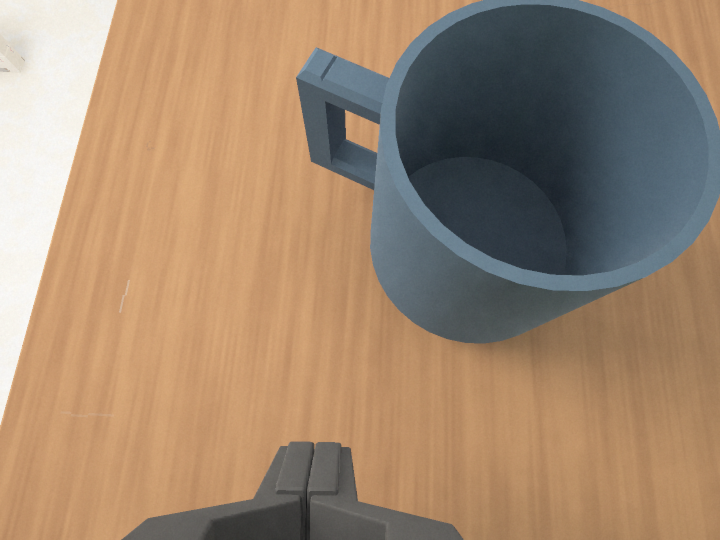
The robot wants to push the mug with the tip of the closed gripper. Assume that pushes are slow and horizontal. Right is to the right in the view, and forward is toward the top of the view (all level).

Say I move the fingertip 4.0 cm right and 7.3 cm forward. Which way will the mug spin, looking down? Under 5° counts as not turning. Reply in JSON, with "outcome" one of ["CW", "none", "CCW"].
{"outcome": "none"}

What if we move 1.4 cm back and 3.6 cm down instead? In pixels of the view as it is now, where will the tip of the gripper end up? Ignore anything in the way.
(323, 513)

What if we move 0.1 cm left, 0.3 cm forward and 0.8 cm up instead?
(309, 473)
